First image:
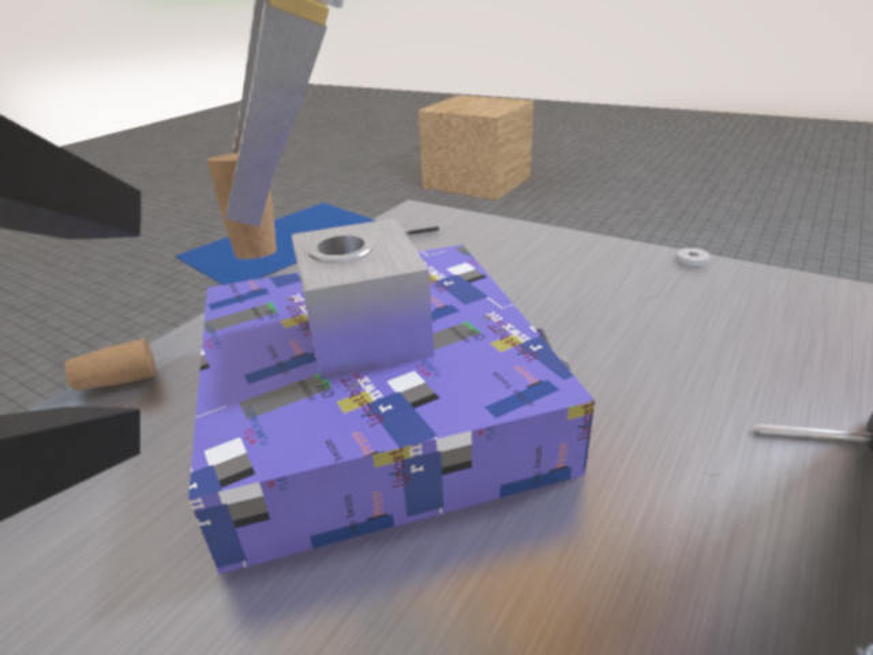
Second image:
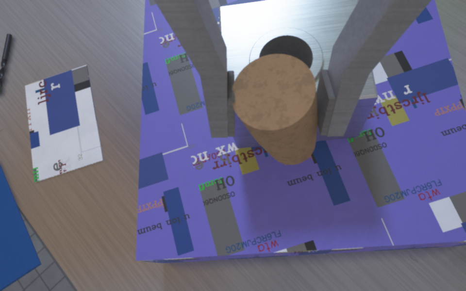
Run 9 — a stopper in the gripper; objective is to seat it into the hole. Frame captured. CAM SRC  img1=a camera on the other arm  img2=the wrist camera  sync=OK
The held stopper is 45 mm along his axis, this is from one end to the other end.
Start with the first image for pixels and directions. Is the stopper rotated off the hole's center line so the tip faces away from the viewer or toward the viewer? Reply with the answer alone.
Toward

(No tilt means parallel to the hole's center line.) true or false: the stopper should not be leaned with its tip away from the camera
false

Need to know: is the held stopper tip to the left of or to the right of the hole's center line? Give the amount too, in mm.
Left, 41 mm

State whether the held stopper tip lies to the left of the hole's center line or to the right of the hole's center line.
Left
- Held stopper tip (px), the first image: [255, 252]
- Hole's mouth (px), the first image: [340, 245]
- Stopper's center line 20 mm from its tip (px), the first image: [247, 212]
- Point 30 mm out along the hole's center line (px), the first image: [332, 187]
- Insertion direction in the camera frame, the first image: [0.05, 0.84, 0.54]
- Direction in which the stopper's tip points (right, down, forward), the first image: [0.07, 0.90, 0.42]
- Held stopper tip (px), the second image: [291, 142]
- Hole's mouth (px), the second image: [285, 58]
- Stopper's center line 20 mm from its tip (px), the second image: [284, 123]
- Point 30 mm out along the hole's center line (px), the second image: [285, 14]
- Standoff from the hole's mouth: 3 mm
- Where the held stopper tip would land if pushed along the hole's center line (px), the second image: [291, 144]
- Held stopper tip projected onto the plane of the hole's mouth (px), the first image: [257, 257]

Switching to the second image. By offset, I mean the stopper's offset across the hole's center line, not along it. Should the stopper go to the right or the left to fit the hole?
It should go to the left.

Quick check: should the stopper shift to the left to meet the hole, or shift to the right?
It should shift to the left.

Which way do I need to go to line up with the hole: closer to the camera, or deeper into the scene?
Deeper into the scene.

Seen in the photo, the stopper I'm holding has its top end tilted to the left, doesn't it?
Yes
